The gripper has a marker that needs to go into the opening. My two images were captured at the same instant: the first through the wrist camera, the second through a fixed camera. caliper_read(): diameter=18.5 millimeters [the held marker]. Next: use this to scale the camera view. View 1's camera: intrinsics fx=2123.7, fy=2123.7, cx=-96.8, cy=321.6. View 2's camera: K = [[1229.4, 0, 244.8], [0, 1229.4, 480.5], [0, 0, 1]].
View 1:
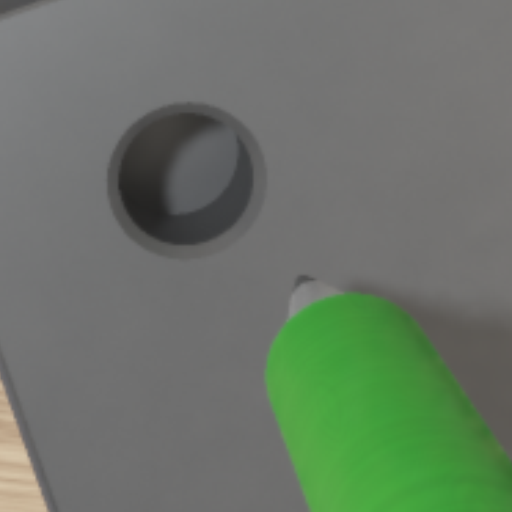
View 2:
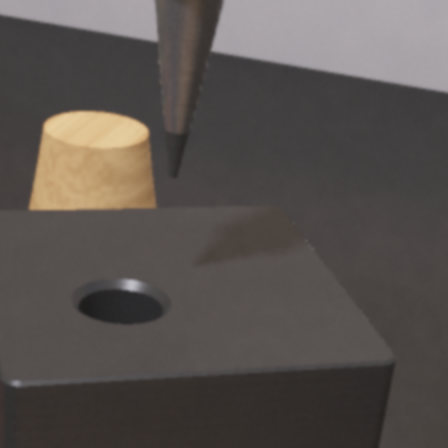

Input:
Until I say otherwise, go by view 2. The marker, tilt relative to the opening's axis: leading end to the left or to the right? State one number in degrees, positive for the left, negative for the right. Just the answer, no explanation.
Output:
1

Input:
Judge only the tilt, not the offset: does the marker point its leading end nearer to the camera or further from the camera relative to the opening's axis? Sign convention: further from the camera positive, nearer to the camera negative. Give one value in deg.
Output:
0

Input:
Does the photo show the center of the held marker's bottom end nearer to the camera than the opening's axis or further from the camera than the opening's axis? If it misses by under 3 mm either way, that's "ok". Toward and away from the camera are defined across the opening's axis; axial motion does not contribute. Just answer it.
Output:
Further

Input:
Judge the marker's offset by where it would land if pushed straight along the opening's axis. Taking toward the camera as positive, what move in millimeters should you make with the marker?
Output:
13 mm
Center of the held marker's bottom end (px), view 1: (302, 281)
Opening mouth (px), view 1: (186, 181)
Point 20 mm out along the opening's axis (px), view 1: (197, 208)
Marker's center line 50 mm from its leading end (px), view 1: (359, 392)
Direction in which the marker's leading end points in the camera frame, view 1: [0.06, -0.26, 0.96]
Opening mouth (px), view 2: (121, 301)
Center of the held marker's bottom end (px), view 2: (173, 176)
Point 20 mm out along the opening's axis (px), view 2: (125, 217)
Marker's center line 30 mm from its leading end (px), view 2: (185, 39)
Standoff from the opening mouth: 25 mm
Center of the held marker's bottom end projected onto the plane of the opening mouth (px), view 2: (165, 279)
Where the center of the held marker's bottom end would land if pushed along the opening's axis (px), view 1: (280, 242)
